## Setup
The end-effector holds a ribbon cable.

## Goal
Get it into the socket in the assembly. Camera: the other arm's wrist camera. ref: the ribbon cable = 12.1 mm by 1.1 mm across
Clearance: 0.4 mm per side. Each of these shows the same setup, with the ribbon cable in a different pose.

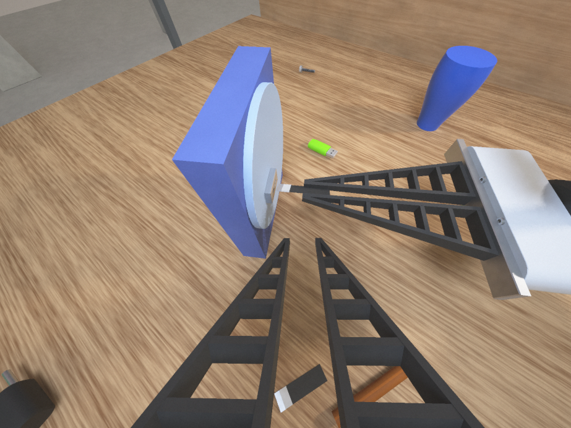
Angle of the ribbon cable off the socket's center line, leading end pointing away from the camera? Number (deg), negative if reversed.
0
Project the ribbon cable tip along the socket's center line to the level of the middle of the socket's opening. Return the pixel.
(274, 186)
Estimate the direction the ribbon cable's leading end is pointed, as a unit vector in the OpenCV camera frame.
[-0.99, -0.10, 0.08]

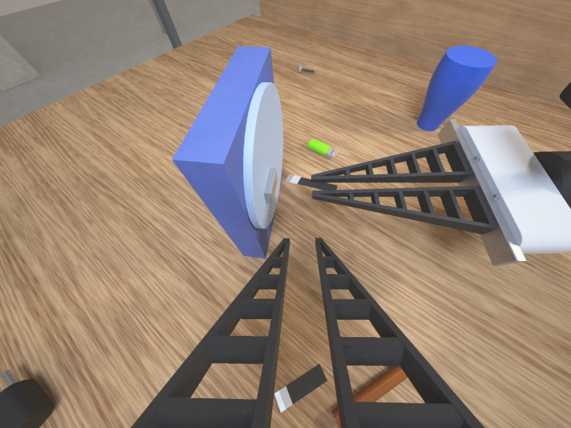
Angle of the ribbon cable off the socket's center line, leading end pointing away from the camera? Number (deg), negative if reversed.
6
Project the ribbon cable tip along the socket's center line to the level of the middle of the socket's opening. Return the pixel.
(276, 176)
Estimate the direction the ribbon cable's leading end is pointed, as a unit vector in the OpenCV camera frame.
[-0.96, -0.25, 0.15]

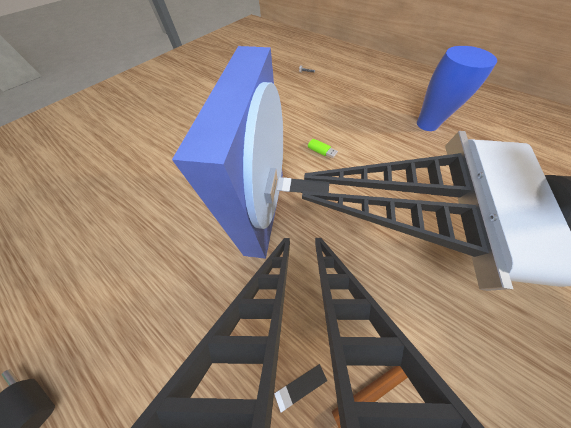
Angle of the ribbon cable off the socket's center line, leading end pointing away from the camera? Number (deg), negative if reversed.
0
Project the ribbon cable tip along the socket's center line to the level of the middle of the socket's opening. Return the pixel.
(275, 183)
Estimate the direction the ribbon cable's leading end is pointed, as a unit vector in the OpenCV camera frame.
[-0.99, -0.10, 0.08]

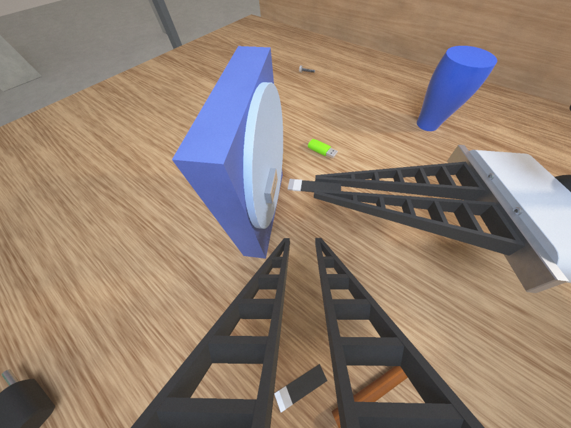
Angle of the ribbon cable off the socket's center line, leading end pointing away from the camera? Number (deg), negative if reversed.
0
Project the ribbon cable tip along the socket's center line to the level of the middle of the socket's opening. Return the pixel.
(274, 182)
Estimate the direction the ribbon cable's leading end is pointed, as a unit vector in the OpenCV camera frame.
[-0.99, -0.10, 0.08]

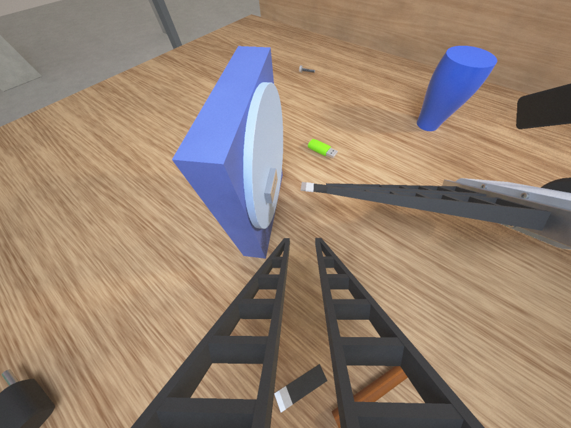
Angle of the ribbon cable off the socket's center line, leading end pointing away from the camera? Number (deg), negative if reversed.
-2
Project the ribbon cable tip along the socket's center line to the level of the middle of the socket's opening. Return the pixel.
(275, 183)
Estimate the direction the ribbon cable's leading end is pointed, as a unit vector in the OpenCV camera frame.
[-0.99, -0.12, 0.04]

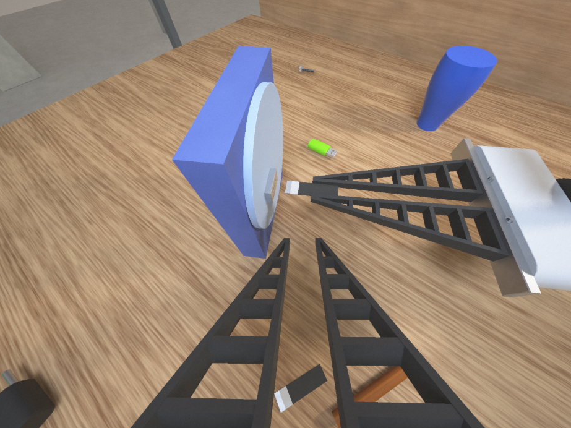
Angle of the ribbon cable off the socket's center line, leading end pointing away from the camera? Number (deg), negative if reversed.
0
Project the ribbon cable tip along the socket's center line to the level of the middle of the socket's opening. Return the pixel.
(274, 185)
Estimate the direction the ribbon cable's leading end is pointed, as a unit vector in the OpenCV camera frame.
[-0.99, -0.10, 0.08]

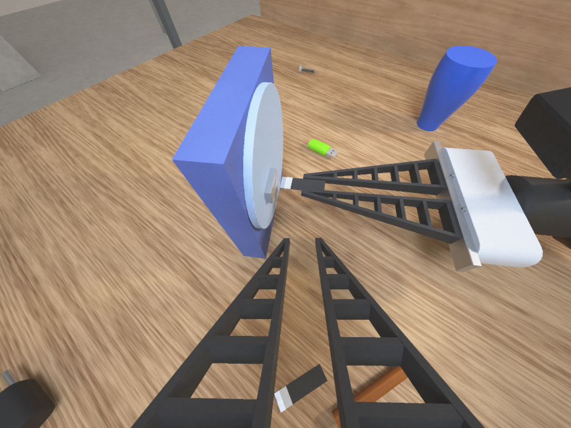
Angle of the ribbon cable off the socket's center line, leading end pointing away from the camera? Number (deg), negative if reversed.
5
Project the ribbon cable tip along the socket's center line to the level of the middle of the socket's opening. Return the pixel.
(280, 182)
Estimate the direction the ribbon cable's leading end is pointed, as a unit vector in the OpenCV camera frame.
[-0.98, -0.11, 0.16]

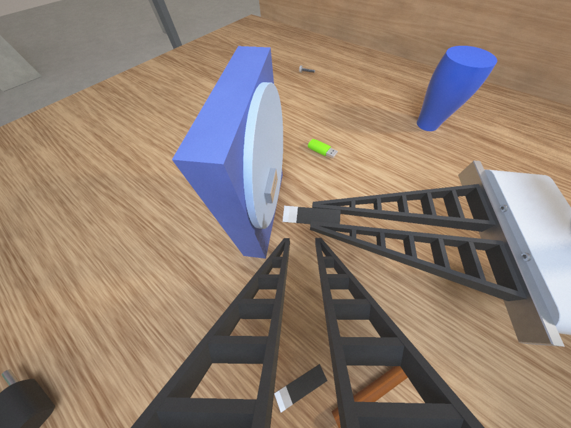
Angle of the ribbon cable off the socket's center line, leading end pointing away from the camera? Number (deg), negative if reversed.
2
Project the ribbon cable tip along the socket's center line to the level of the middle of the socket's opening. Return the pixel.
(268, 212)
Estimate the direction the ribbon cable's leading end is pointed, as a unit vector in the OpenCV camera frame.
[-0.99, -0.08, 0.11]
